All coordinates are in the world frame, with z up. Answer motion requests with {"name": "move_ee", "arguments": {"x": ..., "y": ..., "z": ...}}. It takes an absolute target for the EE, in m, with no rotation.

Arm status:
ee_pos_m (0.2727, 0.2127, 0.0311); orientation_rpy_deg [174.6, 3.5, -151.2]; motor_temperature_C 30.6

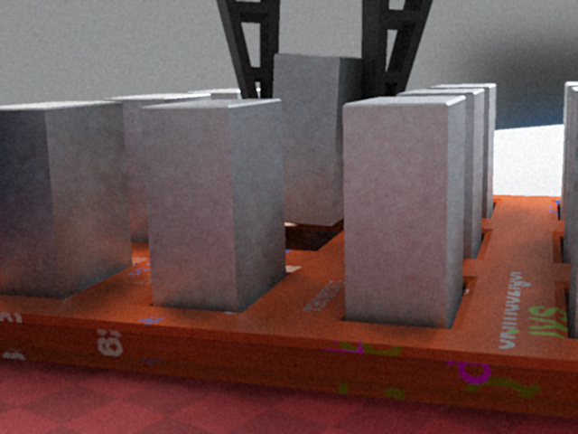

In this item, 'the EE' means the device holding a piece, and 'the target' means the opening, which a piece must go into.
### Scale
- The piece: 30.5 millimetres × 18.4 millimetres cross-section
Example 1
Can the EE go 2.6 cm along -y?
{"name": "move_ee", "arguments": {"x": 0.2727, "y": 0.1867, "z": 0.0311}}
